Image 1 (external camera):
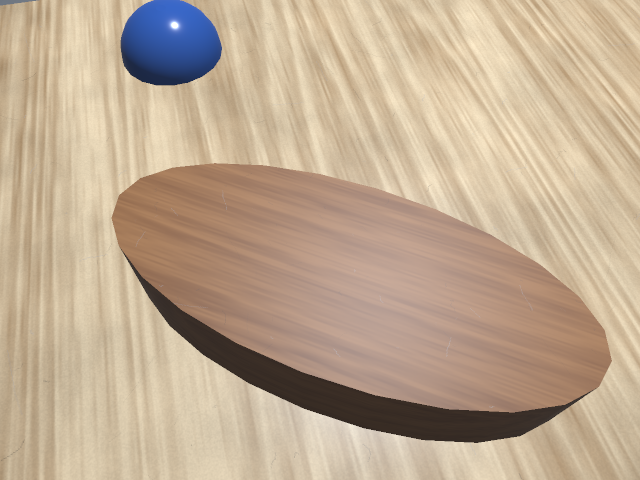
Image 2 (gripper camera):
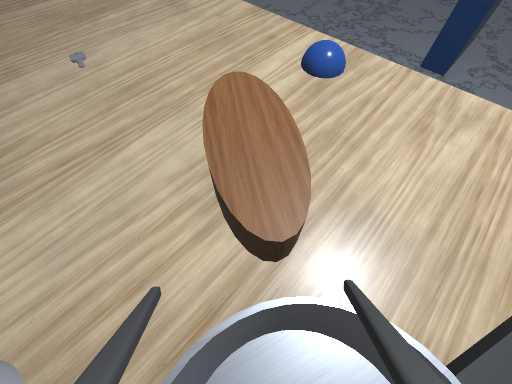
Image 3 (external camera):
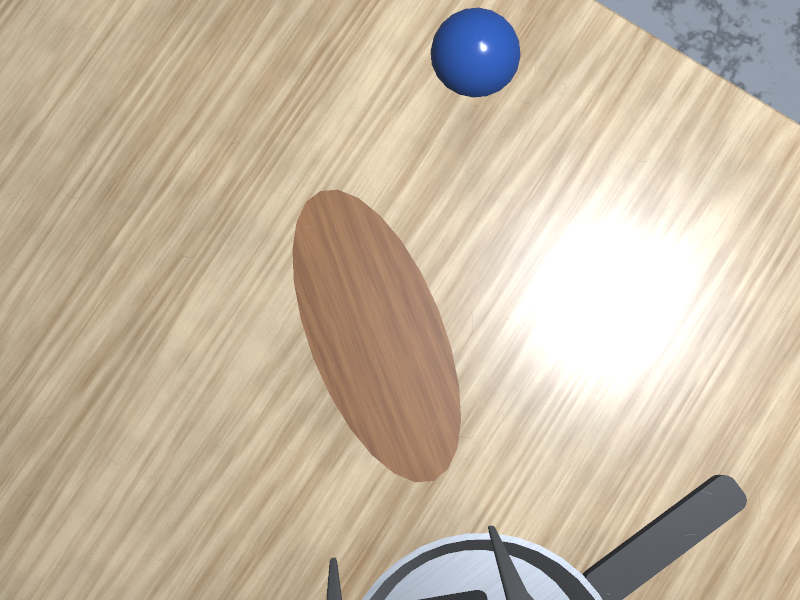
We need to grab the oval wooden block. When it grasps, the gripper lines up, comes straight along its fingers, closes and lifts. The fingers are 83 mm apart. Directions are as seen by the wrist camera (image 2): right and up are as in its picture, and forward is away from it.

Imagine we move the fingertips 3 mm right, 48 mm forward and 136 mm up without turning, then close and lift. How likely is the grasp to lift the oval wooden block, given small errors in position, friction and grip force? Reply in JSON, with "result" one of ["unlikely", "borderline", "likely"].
{"result": "unlikely"}

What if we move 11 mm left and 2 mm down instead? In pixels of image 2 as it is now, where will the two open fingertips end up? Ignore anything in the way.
(135, 294) and (319, 288)

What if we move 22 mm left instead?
(112, 291) and (295, 284)

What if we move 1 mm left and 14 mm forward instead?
(169, 280) and (332, 274)

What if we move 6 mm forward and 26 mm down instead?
(165, 341) and (338, 334)

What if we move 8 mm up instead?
(160, 272) and (343, 266)

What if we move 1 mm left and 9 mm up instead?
(158, 271) and (341, 265)

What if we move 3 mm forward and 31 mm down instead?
(163, 354) and (340, 347)
